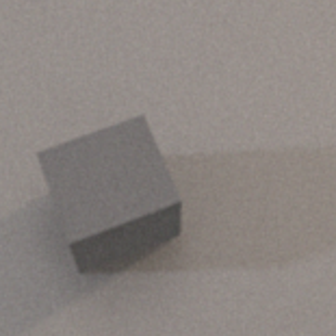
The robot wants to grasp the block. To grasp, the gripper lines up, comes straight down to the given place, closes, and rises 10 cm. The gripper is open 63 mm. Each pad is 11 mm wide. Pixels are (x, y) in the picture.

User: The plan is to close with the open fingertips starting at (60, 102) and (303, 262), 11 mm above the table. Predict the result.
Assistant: It slips out as the fingers close.
